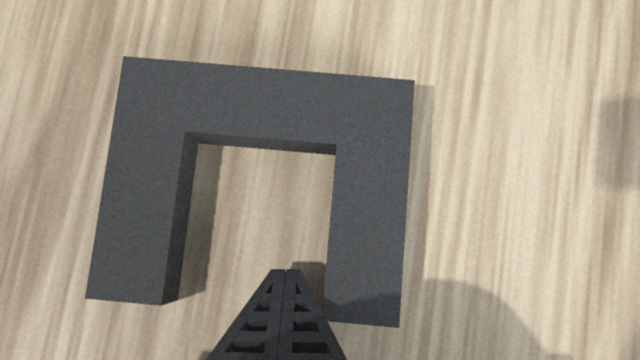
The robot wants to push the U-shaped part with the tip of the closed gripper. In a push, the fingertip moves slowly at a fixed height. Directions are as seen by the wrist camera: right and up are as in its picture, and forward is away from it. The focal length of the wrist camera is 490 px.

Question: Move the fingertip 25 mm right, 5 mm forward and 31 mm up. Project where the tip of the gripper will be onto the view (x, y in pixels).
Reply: (379, 169)

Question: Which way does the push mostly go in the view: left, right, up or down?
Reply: up

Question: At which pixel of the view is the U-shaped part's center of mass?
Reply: (260, 170)

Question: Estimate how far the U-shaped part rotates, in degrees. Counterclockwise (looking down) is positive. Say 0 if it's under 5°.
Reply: 34
